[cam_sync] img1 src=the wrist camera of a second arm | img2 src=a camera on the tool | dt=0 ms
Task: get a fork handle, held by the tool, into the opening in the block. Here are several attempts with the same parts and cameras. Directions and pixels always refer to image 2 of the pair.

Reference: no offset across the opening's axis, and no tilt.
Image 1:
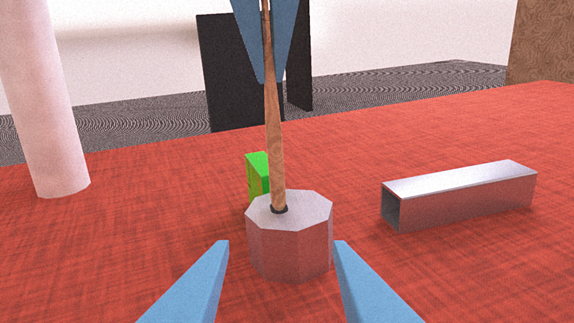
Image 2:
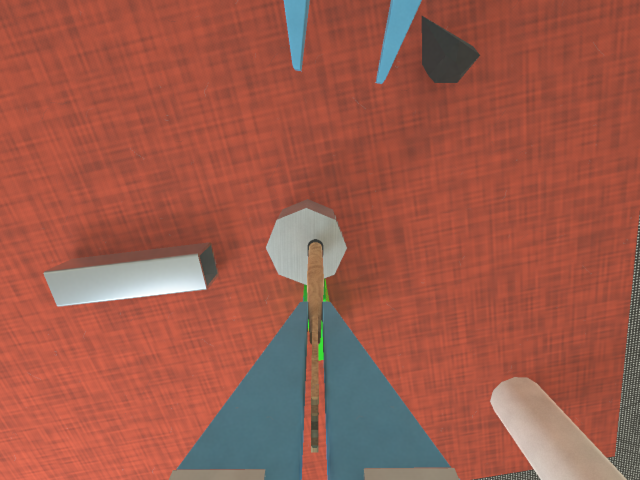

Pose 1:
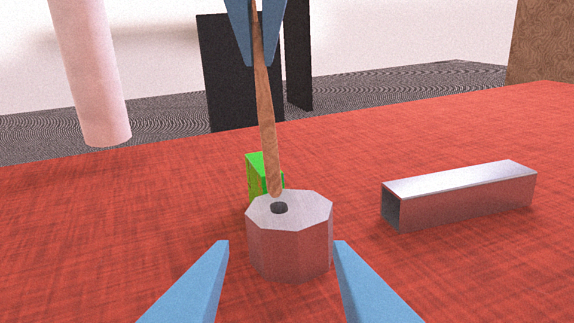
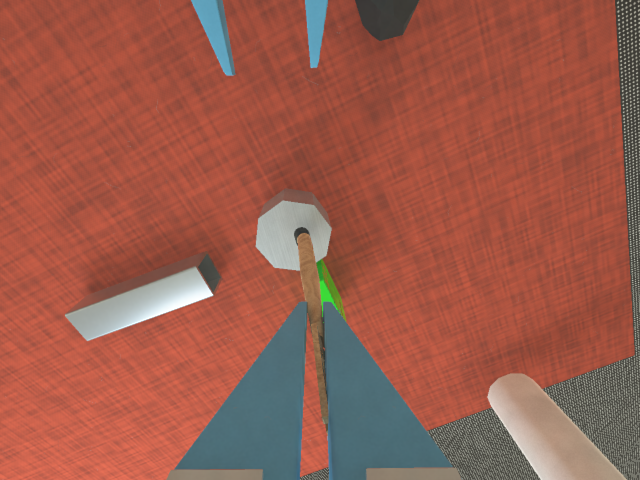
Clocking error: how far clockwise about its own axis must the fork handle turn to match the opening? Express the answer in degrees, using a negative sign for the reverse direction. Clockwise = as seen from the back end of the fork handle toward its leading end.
-0.2
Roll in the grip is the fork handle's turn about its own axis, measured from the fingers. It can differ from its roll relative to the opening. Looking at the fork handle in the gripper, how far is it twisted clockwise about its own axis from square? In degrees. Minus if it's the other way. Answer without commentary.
-13.3
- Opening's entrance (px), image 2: (302, 237)
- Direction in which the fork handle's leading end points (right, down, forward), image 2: [-0.10, -0.38, 0.92]

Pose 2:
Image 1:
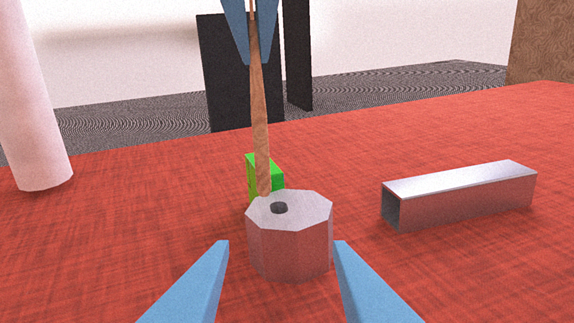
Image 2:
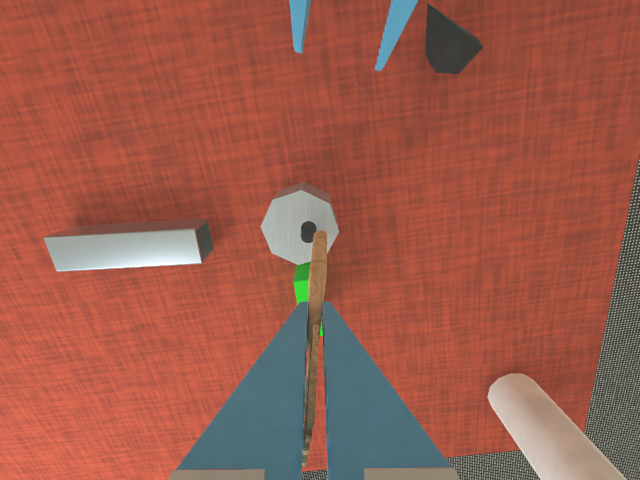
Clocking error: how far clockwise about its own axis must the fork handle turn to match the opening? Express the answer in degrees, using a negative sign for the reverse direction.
-4.1
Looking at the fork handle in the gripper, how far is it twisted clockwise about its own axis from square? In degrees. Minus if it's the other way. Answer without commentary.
7.3
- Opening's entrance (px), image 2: (308, 232)
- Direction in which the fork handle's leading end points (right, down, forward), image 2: [0.03, -0.40, 0.91]
